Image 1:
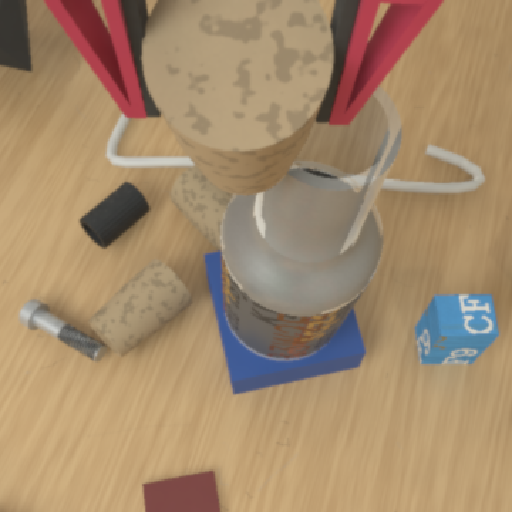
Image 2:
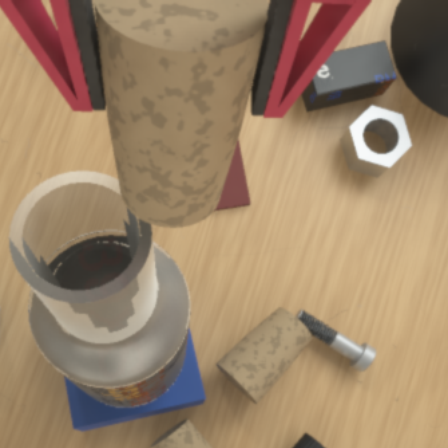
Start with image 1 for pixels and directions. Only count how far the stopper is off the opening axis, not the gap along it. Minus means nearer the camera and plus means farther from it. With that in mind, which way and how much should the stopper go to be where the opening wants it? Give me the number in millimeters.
+10.4 mm

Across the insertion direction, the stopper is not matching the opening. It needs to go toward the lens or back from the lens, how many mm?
Back from the lens, 10.4 mm.

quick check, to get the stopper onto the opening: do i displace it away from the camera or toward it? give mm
away from the camera, 10.4 mm

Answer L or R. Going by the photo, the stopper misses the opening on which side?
L

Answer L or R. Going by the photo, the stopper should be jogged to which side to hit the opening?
R

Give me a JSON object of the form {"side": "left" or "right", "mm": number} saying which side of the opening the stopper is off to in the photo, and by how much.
{"side": "left", "mm": 16.5}

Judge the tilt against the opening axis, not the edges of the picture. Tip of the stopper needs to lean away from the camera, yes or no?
No

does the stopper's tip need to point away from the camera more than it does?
no

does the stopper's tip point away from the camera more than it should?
yes
